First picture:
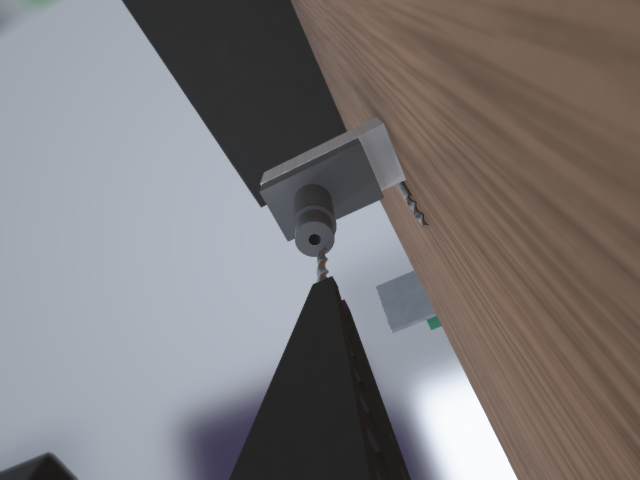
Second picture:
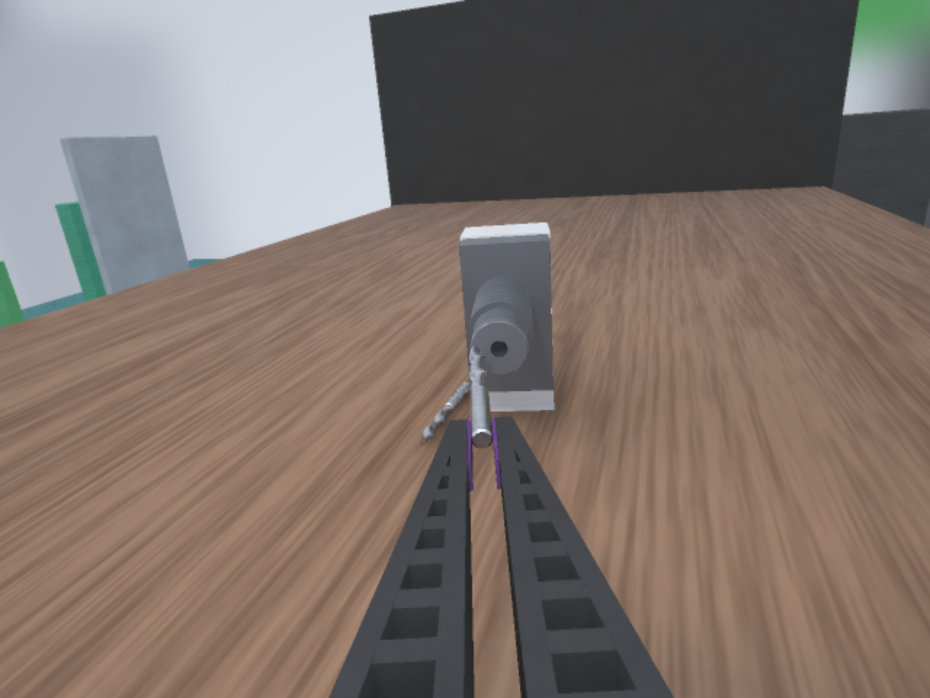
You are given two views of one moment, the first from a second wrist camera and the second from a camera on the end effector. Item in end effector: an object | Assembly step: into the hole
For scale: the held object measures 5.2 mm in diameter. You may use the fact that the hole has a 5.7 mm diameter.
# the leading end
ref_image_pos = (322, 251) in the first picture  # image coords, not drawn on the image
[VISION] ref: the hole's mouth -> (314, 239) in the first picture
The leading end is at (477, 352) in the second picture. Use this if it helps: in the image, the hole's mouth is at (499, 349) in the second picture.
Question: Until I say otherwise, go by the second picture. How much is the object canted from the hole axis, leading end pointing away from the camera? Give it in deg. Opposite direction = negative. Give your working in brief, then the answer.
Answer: If it were straight, the object would be seen about 21° from end-on
It's seen about 21° from end-on
Its back end leans 21 - 21 = 0°
So: 0

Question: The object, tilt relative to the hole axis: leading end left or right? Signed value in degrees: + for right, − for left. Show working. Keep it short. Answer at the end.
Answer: Leading end at (477, 352)
50 mm back along its center line: (481, 426)
If it were straight, that would be at (463, 427)
The difference has a component of 17.6 px right
At about 4.19 px/mm, that's 17.6 / 4.19 = 4.2 mm
Its back end leans asin(4.2 / 50) = 5° that way, so its leading end points left
So: -5

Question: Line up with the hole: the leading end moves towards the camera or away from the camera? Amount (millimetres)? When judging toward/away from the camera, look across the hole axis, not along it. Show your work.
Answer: The second picture: leading end at (477, 352), hole at (499, 349)
The first picture: leading end at (322, 251), hole at (314, 239)
Let g be the gap along the axis, d the offset away from the second picture's camera, and s the offset to the right in the second picture
s ≈ -6.8 mm
In the second picture it looks 1.6 mm out along the axis: 0.35 g + 0.93 d + 0.05 s = 1.6
In the first picture it looks 5.8 mm out along the axis: 0.42 g - 0.19 d - 0.89 s = 5.8
Solving: g = 0.3 mm, d = 2.0 mm
So: 2.0 mm towards
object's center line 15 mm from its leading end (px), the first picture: (322, 264)
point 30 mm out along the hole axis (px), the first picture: (316, 271)
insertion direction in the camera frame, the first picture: [-0.04, -0.42, 0.91]
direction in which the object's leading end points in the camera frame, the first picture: [0.00, -0.35, 0.94]
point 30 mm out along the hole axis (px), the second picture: (495, 388)
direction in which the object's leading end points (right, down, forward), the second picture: [0.00, -0.35, 0.94]
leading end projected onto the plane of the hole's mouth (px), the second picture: (477, 351)
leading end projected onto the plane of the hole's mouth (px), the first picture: (322, 251)

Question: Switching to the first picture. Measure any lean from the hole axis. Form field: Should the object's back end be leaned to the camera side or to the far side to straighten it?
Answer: The back end should be leaned 5° to the far side.

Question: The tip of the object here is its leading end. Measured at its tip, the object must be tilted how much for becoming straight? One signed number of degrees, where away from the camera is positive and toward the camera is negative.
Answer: -5°
